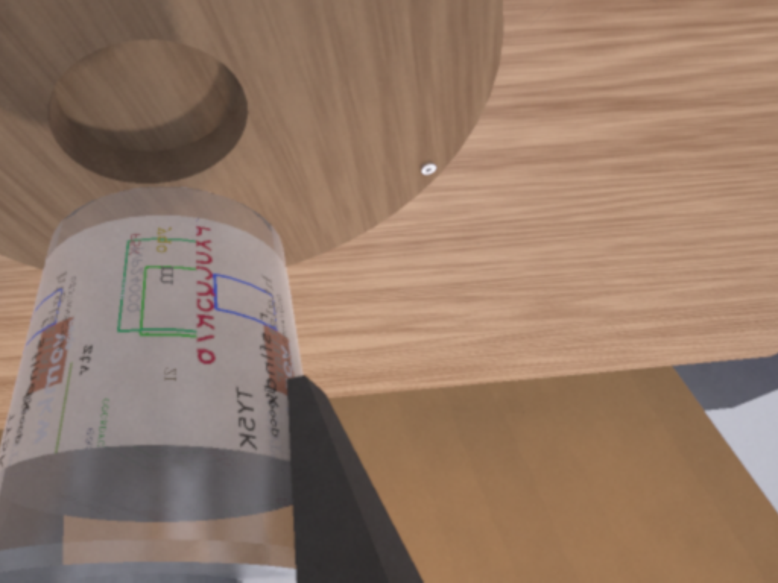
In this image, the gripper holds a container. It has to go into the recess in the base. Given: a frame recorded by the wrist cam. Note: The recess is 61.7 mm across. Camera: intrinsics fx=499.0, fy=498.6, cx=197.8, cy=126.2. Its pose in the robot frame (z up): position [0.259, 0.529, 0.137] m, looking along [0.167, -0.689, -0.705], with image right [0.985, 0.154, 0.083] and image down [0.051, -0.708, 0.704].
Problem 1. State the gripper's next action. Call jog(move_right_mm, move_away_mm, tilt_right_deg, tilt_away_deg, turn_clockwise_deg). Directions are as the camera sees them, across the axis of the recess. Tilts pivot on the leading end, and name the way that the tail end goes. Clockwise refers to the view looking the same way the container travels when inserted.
jog(-3.7, -6.9, 4, 2, 0)
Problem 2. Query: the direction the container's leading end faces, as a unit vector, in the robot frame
[0.08, -0.02, -1.00]
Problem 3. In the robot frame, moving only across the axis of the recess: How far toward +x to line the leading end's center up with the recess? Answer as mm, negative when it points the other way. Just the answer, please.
-4.5
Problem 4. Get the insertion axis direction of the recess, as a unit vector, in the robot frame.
[0.00, 0.00, -1.00]
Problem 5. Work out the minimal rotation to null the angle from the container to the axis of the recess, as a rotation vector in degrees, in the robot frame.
[1, 4, 0]
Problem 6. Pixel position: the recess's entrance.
[150, 121]
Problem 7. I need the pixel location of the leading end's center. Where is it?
[167, 255]
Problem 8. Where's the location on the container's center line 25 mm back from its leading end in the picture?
[163, 352]
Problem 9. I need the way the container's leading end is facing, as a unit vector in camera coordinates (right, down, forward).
[-0.01, -0.68, 0.73]
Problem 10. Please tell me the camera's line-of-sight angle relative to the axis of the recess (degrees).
44
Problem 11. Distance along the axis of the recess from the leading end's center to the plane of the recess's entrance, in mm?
43.1 mm
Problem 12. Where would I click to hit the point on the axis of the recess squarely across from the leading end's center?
[152, 241]
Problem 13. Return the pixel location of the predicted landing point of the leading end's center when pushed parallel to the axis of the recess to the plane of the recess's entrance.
[162, 136]
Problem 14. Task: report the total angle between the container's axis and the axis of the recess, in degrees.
5
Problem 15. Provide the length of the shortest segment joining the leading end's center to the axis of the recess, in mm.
7.8
